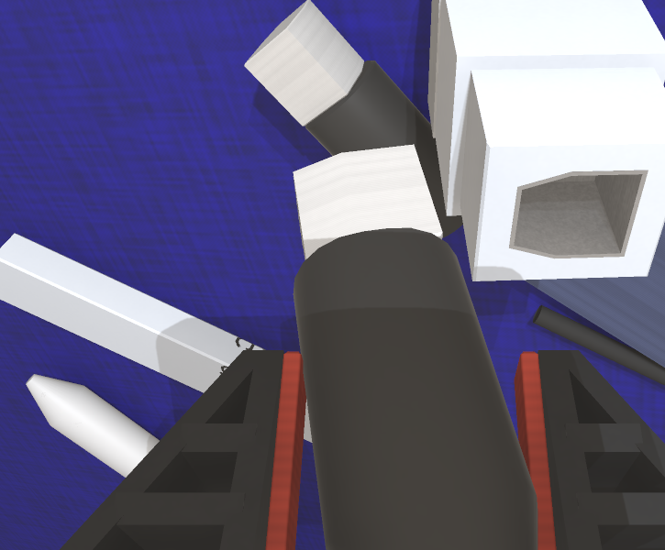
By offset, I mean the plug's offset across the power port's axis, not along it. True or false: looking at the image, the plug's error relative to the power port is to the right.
False

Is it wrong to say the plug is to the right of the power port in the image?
Yes

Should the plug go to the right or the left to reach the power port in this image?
The right

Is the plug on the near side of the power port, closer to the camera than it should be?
Yes

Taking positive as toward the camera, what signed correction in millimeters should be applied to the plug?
-11.2 mm

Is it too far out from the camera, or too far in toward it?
Too far in toward the camera, 11.2 mm.

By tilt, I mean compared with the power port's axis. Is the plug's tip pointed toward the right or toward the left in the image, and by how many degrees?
Toward the left, 7°

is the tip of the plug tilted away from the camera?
no

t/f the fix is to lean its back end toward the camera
true
